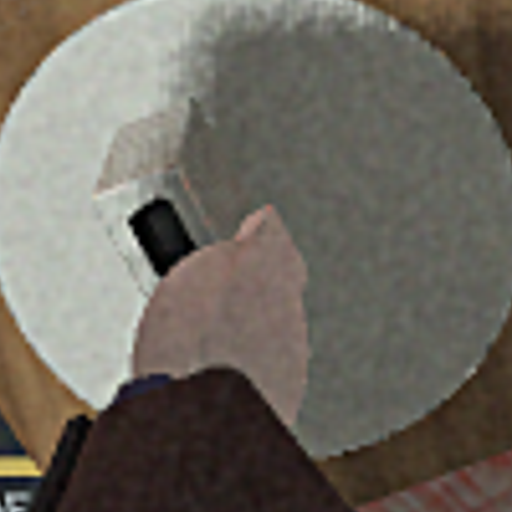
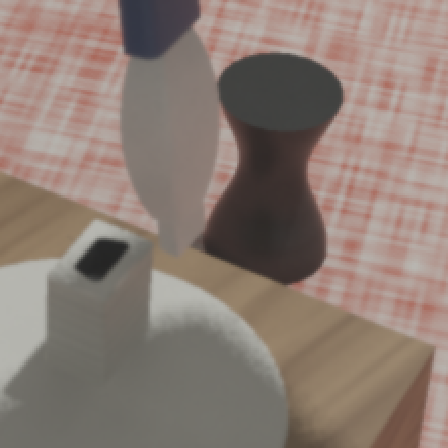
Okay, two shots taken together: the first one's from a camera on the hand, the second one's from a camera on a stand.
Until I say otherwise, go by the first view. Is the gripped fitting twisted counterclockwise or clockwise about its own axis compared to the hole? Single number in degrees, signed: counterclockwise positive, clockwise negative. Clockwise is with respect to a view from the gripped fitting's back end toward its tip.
-1
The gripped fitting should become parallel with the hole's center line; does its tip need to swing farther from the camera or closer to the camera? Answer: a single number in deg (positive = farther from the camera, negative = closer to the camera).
4
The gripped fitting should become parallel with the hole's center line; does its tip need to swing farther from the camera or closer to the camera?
Farther
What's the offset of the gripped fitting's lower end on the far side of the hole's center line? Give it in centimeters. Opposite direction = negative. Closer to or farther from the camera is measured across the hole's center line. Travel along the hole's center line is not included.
-0.7
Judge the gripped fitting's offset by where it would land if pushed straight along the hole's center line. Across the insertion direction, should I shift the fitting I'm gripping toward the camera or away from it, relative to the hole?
I should shift it away from the camera.
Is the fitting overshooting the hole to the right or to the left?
right
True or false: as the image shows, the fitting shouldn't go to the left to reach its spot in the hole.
False
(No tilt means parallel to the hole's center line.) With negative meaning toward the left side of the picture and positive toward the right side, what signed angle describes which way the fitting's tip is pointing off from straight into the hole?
+9°
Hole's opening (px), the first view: [166, 242]
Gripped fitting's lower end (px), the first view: [275, 243]
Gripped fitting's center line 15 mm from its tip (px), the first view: [231, 337]
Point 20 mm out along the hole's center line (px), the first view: [138, 358]
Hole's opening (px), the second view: [100, 257]
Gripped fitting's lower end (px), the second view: [181, 239]
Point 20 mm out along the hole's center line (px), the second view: [105, 137]
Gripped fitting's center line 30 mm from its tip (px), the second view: [161, 30]
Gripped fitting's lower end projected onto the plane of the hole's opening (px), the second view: [178, 290]
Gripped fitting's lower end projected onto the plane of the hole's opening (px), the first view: [280, 198]
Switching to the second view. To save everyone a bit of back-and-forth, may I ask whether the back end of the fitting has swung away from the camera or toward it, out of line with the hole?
Away
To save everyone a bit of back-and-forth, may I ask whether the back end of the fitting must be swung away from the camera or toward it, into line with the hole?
Toward
